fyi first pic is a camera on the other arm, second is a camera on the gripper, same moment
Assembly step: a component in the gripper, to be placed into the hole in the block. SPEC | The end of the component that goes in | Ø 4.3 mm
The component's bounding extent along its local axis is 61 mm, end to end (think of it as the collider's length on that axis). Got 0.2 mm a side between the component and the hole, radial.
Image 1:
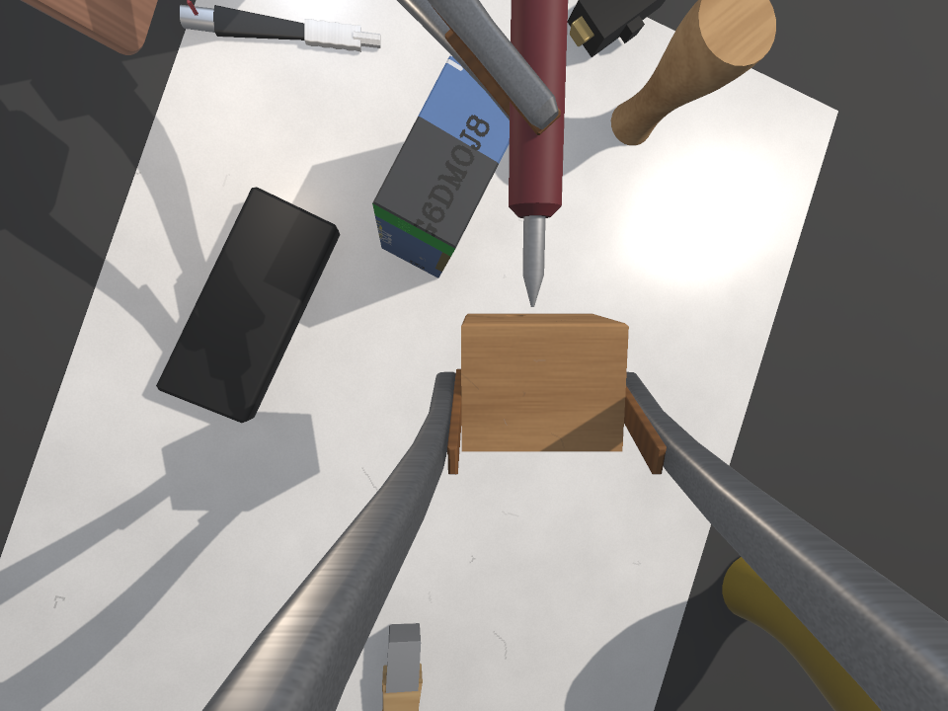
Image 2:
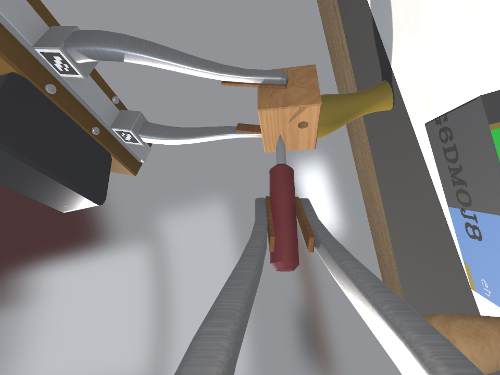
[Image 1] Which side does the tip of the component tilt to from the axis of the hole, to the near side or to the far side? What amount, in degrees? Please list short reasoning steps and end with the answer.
If it were straight, the component would be seen about 87° from end-on
It's seen about 86° from end-on
Its rear end leans 87 - 86 = 1° to the near side, so its tip points to the far side
Final answer: 1 degree to the far side

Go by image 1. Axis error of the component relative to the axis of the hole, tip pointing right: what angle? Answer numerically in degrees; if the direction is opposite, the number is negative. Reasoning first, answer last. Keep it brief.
Tip at x=532, y=307
50 mm back along its center line: x=538, y=37
If it were straight, that would be at x=537, y=39
The difference has a component of 1.0 px right
At about 5.4 px/mm, that's 1.0 / 5.4 = 0.2 mm
Its rear end leans asin(0.2 / 50) = 0° that way
Final answer: 0

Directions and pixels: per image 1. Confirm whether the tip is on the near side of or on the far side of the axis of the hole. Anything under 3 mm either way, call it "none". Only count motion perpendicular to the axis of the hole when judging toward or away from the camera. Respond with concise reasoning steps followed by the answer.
Image 1: tip at x=532, y=307, hole at x=515, y=315
Image 2: tip at x=280, y=135, hole at x=303, y=125
Let g be the gap along the axis, d the offset away from image 1's camera, and s the offset to the right in image 1
s ≈ 3.7 mm
In image 1 it looks 1.8 mm out along the axis: 1.0 g + 0.07 d = 1.8
In image 2 it looks -10.9 mm across the axis (right is positive): 0.98 d - 0.2 s = -10.9
Solving: g = 2.5 mm, d = -10.4 mm
Final answer: near side
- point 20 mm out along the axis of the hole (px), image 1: x=516, y=225
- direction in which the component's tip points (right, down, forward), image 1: [0.00, 0.98, 0.17]
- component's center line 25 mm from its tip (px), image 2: x=281, y=182
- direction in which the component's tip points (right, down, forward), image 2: [0.02, -0.89, 0.46]
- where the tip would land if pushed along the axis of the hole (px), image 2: x=280, y=131
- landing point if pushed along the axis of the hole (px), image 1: x=532, y=319
